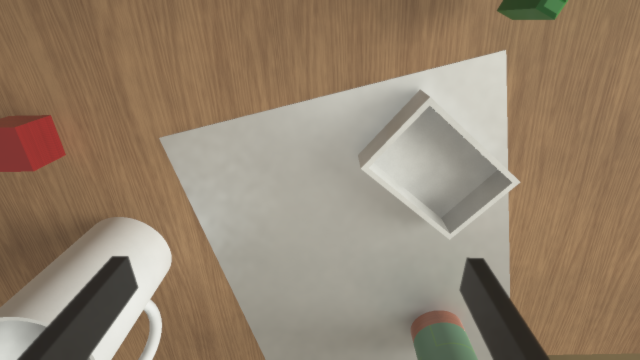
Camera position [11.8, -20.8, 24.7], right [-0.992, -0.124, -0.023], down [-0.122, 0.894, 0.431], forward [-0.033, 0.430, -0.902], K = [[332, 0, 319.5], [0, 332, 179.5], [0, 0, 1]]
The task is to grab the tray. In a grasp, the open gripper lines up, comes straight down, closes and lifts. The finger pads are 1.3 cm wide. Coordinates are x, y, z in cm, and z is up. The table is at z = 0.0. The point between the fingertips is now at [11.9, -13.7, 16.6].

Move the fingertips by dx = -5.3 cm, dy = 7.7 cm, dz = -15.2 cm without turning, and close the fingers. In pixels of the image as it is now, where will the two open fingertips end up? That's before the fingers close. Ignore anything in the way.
[306, 226] and [429, 226]

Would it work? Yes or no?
No

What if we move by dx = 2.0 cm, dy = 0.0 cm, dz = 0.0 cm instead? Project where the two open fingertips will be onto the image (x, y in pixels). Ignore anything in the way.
[71, 263] and [399, 265]

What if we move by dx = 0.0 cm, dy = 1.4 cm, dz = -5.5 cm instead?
[197, 215] and [411, 216]

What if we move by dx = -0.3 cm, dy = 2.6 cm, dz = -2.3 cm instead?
[178, 283] and [428, 285]

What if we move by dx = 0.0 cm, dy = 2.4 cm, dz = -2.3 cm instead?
[170, 277] and [423, 279]

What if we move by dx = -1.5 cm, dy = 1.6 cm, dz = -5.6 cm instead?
[228, 221] and [439, 222]

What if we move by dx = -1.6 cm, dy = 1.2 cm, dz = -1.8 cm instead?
[205, 266] and [475, 267]
